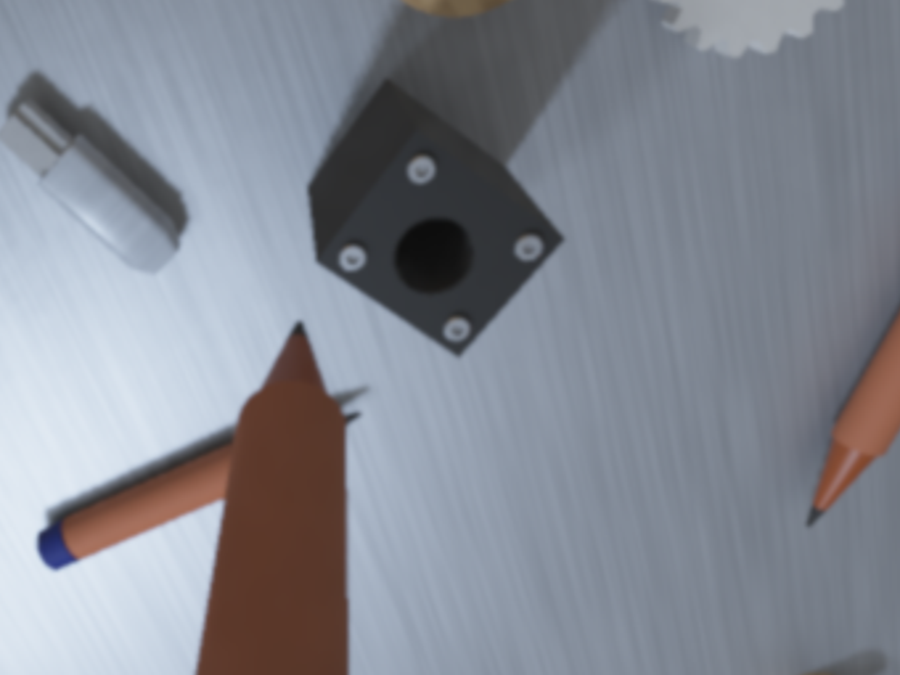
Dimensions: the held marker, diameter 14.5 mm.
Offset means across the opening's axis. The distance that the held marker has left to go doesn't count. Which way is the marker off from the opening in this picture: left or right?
left
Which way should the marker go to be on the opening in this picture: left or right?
right
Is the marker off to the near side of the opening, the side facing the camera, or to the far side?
near
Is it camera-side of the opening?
Yes.
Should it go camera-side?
No.
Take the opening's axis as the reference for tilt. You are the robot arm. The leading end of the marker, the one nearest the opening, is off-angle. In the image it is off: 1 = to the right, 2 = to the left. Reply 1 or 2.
1
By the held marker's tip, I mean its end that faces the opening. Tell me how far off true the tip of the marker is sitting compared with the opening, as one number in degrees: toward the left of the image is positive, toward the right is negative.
-4°
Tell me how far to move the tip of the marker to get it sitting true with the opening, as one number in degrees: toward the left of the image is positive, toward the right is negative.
4°
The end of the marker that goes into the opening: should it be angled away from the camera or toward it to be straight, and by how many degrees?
Away from the camera, 2°
